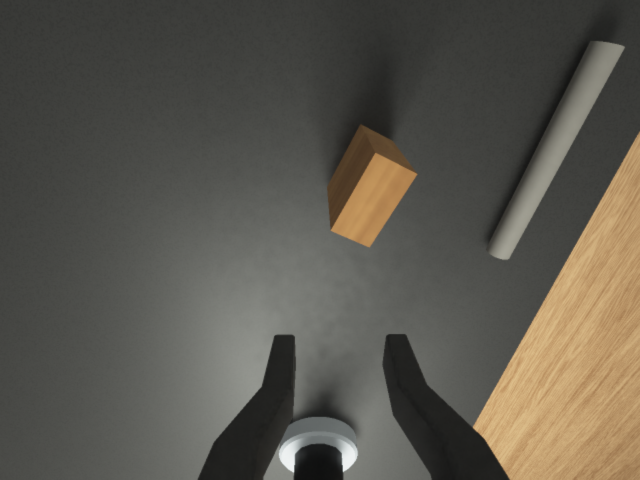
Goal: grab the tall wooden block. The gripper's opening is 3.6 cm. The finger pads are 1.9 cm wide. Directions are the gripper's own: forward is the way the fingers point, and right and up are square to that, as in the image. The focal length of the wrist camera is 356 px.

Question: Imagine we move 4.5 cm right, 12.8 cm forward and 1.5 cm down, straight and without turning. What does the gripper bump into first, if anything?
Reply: Nothing

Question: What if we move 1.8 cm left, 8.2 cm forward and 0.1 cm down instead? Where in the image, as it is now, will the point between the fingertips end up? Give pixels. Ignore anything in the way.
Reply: (301, 249)

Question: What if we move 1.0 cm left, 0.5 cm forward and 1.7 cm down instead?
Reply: (315, 370)

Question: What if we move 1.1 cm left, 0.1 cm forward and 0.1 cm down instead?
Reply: (311, 352)

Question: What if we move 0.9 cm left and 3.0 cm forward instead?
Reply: (316, 303)
